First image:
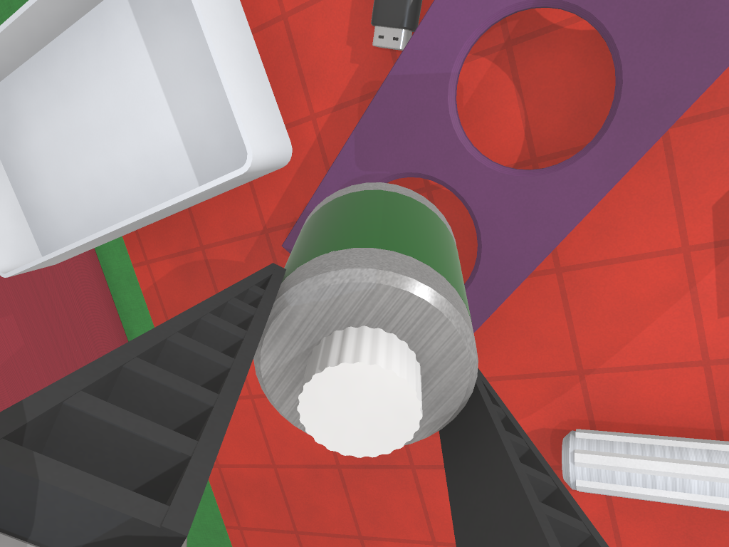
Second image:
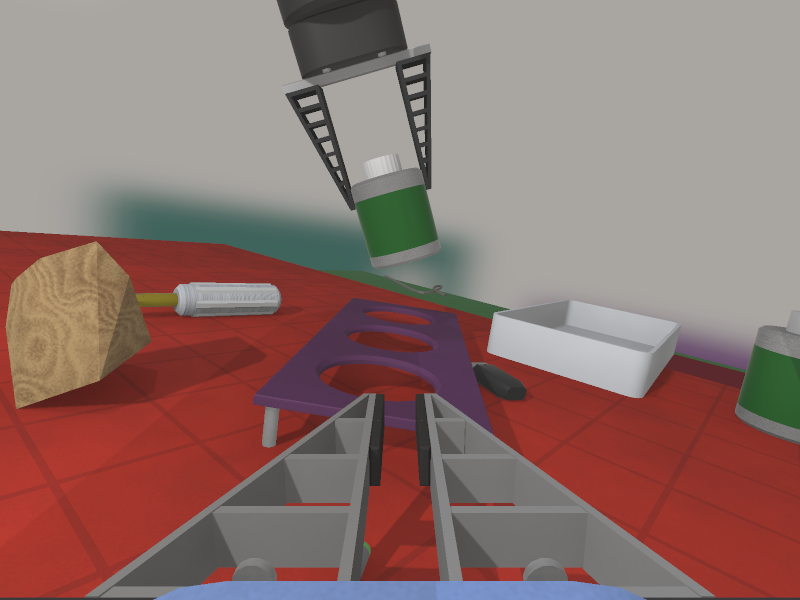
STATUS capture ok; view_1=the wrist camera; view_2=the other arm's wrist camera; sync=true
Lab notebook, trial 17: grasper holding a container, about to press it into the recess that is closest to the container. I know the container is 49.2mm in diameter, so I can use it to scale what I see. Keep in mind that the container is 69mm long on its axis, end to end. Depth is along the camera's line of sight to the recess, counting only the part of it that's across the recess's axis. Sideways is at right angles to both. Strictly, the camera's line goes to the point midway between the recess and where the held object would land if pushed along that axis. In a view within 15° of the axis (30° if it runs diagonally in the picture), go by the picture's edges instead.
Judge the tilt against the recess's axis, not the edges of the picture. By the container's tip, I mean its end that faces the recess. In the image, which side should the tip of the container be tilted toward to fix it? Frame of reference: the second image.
Left
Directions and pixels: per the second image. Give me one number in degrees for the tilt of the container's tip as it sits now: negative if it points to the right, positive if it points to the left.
-23°
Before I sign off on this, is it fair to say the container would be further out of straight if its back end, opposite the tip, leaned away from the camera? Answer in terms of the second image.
No
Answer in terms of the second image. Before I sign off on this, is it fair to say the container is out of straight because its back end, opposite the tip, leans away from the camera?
No
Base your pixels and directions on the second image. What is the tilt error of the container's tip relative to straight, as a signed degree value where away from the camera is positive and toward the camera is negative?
+2°
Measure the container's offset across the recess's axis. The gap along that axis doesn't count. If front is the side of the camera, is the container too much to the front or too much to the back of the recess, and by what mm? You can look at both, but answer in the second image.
Too much to the front, 6 mm.
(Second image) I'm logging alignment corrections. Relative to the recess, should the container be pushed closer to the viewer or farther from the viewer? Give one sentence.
It should be pushed farther from the viewer.
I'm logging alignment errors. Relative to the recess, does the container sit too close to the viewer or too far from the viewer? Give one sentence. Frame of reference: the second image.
It sits too close to the viewer.
